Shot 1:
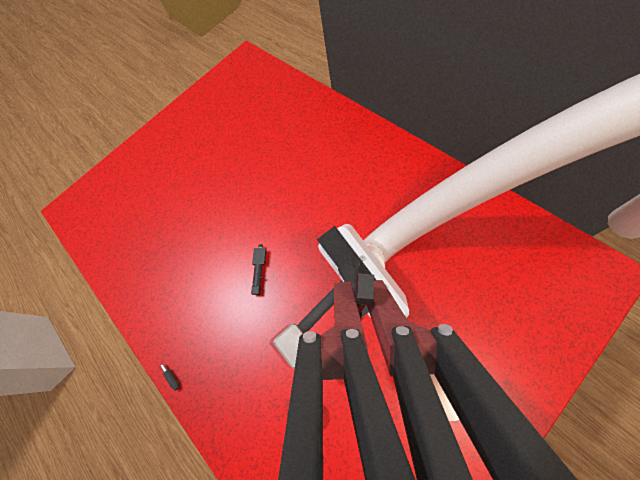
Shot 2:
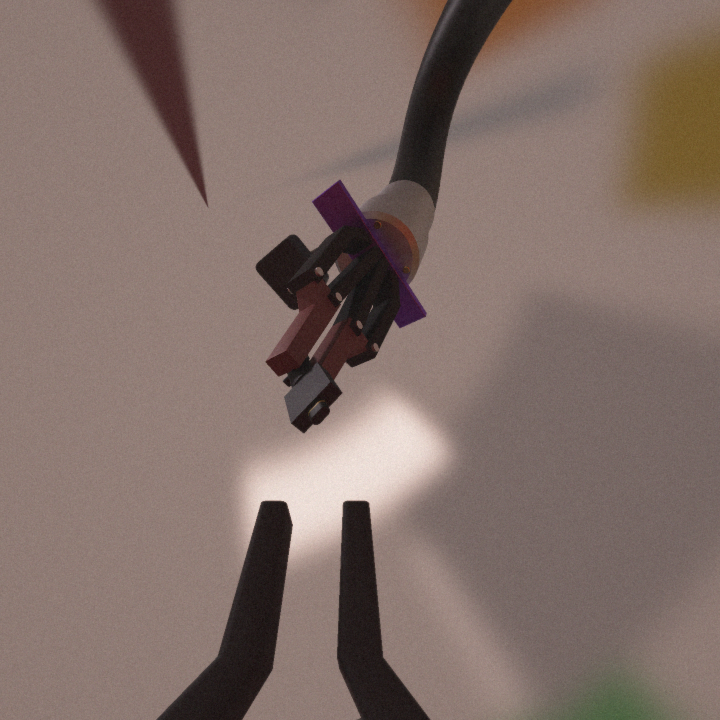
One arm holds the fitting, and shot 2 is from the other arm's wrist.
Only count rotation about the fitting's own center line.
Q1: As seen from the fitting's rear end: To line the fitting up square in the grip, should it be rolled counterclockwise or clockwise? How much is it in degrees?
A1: counterclockwise, 8 degrees
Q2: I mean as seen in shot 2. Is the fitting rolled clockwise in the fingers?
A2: no
